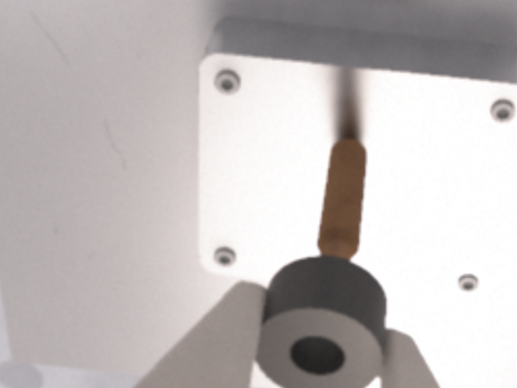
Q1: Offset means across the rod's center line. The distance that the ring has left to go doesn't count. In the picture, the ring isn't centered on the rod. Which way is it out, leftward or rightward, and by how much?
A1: Leftward, 1 mm

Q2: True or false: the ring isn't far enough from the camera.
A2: False

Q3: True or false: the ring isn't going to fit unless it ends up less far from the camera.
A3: True

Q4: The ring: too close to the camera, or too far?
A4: Too far
